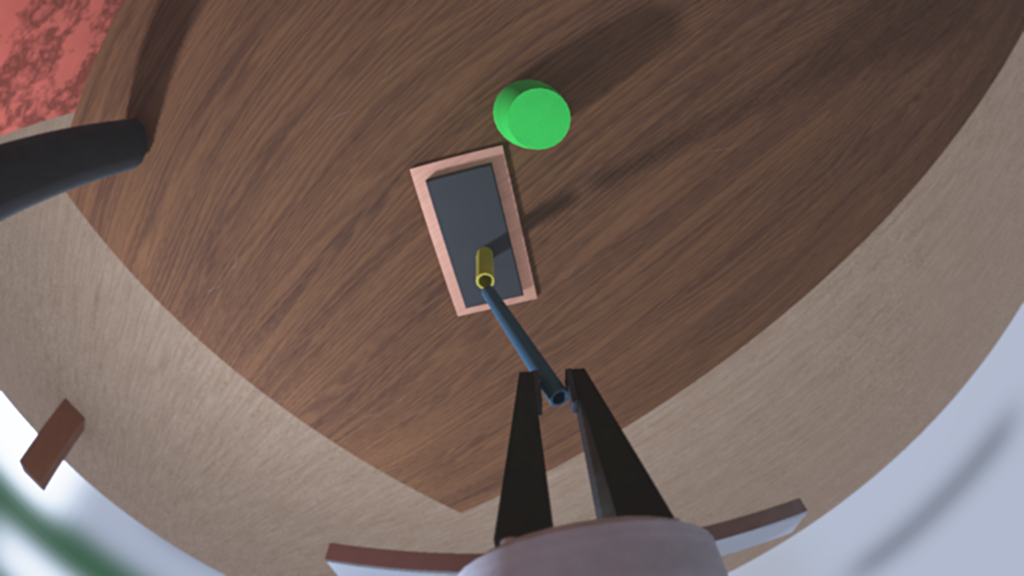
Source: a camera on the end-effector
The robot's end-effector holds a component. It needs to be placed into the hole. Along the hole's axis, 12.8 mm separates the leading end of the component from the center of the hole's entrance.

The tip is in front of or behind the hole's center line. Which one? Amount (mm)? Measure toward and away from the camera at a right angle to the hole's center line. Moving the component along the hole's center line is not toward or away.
behind, 0.2 mm

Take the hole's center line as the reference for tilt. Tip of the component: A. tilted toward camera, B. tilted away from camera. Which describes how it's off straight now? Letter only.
B

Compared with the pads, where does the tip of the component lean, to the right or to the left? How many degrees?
left, 16 degrees
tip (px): (488, 291)
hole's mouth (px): (485, 281)
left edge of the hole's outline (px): (478, 281)
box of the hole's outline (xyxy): [478, 274, 492, 287]
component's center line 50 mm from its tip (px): (515, 331)
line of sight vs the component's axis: 28 degrees
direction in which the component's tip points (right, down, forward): [-0.31, -0.38, 0.87]
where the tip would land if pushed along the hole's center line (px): (488, 281)
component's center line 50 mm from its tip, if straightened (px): (490, 342)
